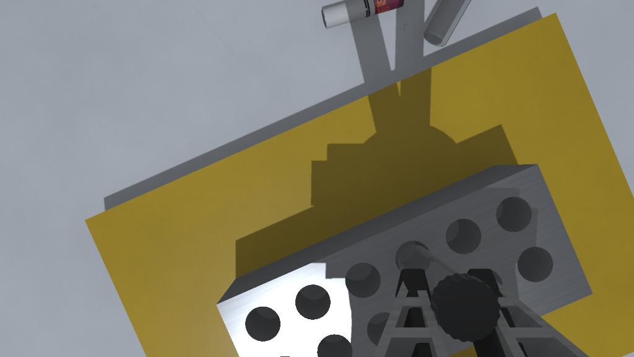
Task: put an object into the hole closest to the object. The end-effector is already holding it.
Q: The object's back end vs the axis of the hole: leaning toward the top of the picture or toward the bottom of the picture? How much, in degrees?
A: 0°

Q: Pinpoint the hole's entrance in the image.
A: (413,258)

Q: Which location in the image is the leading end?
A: (413,260)

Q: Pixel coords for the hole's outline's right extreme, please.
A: (430,258)

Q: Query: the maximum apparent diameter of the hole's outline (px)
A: 36

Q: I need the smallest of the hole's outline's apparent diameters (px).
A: 35

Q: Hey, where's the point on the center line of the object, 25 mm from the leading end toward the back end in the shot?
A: (432,277)

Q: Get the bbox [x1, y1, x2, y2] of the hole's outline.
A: [395, 240, 430, 276]

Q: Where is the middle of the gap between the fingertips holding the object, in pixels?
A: (441,282)

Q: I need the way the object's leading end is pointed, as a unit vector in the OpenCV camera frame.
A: [0.00, -0.02, 1.00]

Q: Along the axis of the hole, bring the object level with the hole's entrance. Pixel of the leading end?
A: (411,258)

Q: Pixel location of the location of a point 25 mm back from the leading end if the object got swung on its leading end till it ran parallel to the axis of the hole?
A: (432,278)
